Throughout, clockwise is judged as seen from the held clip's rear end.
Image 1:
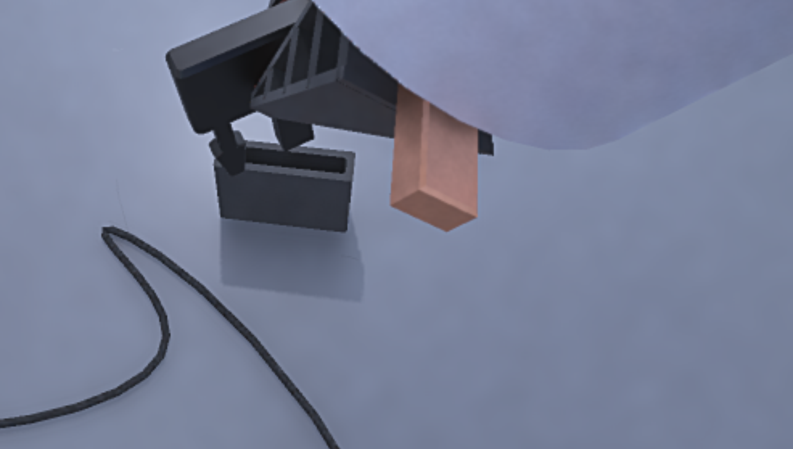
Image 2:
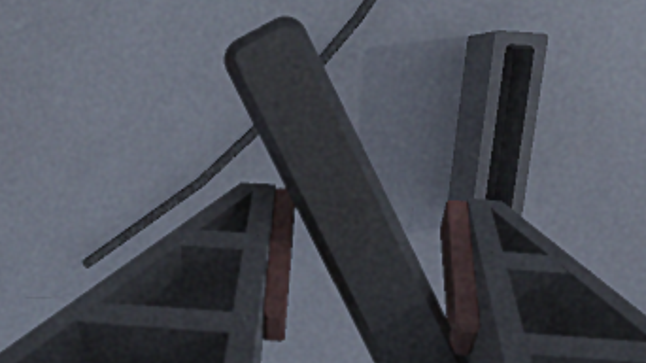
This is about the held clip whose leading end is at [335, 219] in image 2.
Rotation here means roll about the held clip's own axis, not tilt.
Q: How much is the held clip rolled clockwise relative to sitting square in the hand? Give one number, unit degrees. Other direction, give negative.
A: -31.2
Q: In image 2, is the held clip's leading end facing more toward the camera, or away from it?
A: Away
